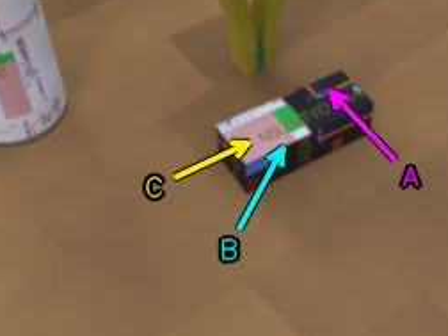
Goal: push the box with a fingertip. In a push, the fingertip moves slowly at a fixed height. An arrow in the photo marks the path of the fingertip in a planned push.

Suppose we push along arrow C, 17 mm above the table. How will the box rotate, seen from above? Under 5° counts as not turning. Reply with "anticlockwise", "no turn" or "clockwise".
no turn
